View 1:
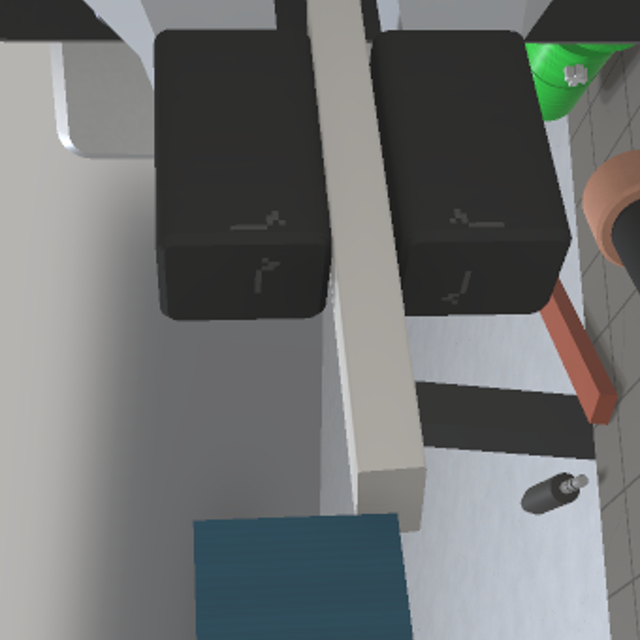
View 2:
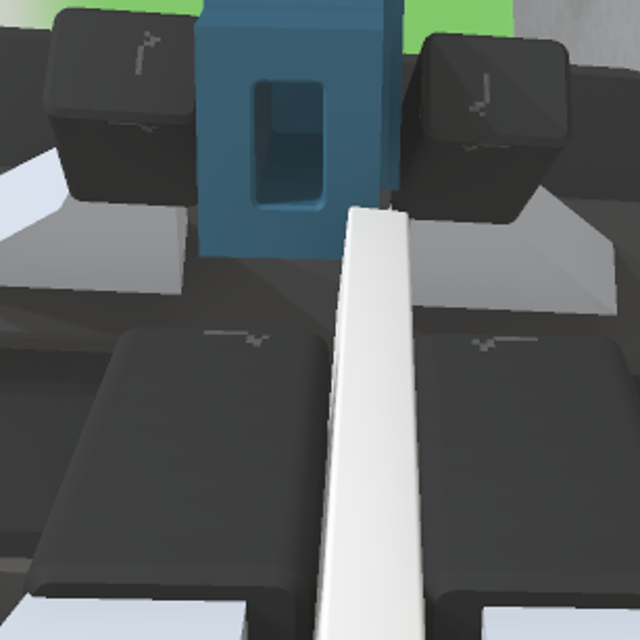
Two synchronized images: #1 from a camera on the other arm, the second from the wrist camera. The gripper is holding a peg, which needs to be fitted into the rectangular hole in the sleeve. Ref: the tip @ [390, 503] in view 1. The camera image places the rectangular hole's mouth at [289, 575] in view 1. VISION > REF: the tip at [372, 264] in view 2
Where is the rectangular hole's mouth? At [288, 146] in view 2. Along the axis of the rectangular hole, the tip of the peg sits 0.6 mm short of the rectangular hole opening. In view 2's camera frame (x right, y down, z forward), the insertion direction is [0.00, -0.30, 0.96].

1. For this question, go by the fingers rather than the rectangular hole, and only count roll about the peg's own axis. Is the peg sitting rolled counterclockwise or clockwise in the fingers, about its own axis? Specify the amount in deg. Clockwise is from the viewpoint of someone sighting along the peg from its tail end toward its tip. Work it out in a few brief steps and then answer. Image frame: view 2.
Across its tip, its midline runs from [342, 261] to [401, 267]
Square in the fingers, that would run from [342, 264] to [401, 265]
So it's rolled about 5° clockwise
=> 5° clockwise
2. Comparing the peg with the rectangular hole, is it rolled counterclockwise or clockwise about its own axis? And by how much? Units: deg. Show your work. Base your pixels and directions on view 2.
Across its tip, its midline runs from [342, 261] to [401, 267]
Matched to the rectangular hole, that would run from [342, 264] to [401, 265]
So it's rolled about 5° clockwise
=> 5° clockwise
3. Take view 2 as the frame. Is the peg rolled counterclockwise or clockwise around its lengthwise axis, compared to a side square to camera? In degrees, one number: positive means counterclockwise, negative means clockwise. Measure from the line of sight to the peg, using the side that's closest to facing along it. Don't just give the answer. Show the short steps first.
Across its tip, its midline runs from [342, 261] to [401, 267]
Square to the camera, that would run from [342, 264] to [401, 265]
So it's rolled about 5° clockwise
=> -5
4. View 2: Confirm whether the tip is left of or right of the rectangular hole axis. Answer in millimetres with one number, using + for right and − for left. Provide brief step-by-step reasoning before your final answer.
Tip at [372, 264], rectangular hole at [288, 146]
Gap along the axis ≈ 0.6 mm
Pushed straight in, it lands at [372, 260]
Its miss has a component of 94.7 px right
Scale that way ≈ 16.16 px/mm
Offset = 94.7 / 16.16 = 5.9 mm
=> 5.9
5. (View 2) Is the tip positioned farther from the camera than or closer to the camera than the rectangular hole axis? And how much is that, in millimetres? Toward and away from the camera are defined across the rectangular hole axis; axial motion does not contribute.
7.1 mm farther
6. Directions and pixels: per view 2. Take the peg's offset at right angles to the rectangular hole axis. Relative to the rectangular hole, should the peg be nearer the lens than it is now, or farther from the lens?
Nearer
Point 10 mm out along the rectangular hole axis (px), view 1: [279, 434]
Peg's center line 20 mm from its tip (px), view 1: [356, 228]
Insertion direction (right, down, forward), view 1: [0.08, 0.86, -0.51]
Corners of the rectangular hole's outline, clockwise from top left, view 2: [253, 83], [323, 84], [322, 207], [254, 206]
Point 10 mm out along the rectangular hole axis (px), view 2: [275, 212]
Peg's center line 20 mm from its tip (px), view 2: [368, 449]
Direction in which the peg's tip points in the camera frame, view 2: [0.00, -0.30, 0.96]
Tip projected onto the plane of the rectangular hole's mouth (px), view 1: [391, 513]
